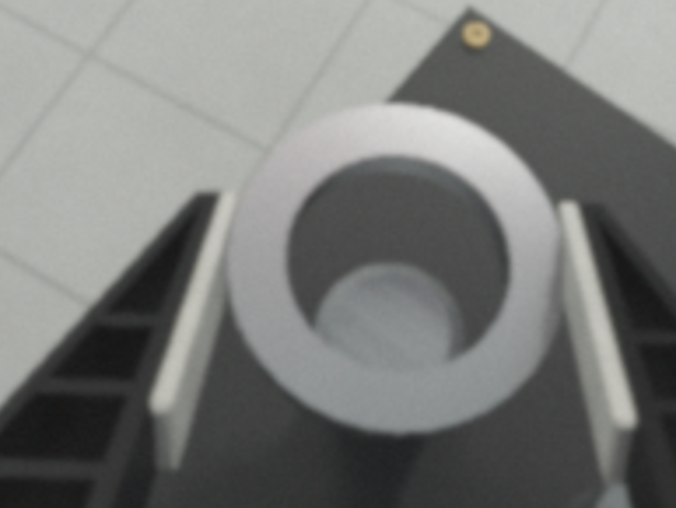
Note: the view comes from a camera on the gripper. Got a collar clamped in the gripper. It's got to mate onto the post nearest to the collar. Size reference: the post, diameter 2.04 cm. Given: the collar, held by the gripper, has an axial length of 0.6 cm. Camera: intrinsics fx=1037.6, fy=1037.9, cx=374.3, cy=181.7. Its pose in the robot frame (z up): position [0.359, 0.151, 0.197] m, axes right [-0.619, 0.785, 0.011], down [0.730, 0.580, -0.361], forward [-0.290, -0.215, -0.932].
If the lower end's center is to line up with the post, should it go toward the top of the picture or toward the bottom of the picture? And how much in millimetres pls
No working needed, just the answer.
Down, 5.5 mm
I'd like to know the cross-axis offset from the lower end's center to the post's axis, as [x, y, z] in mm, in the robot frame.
[4.5, 3.2, 0.0]
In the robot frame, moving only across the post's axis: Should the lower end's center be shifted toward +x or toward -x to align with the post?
+x
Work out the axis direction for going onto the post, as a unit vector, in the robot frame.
[0.00, 0.00, -1.00]
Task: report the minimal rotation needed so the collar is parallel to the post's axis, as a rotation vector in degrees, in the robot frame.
[4, 4, 0]
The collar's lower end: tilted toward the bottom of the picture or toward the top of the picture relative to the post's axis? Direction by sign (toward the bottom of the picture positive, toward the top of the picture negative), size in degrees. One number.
0.7
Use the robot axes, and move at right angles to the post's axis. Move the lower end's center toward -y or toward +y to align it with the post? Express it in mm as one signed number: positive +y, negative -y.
3.2
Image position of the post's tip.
(389, 332)
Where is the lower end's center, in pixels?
(393, 272)
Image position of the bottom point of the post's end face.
(390, 393)
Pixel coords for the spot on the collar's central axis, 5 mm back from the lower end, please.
(398, 261)
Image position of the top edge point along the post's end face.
(389, 273)
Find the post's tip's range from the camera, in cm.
14.1 cm
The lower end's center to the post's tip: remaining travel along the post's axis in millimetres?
Unclear when looking along the axis: probably 7 to 22 mm. A side view would help.
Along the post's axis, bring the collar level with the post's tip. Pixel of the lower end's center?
(391, 292)
